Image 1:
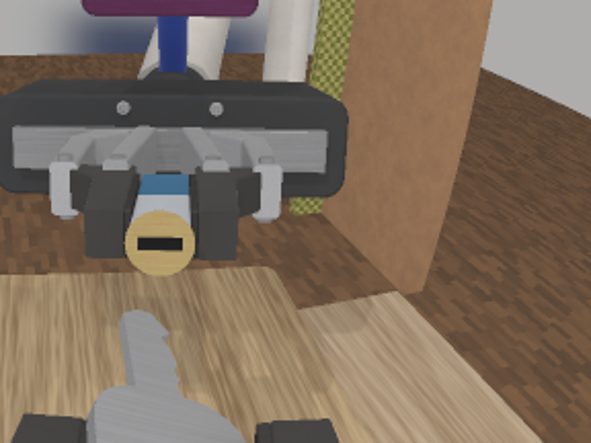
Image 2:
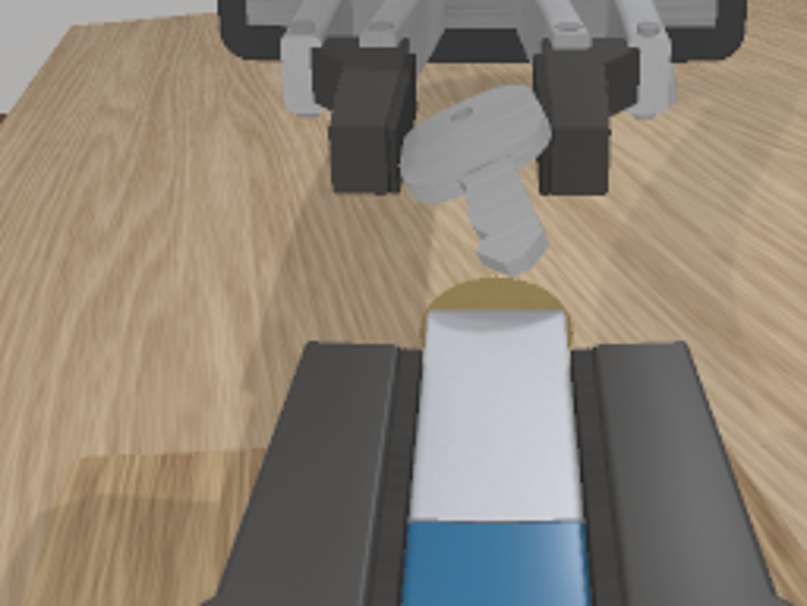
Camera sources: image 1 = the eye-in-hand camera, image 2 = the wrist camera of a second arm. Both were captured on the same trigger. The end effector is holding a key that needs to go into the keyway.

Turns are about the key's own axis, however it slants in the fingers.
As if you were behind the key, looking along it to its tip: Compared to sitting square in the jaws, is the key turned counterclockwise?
no
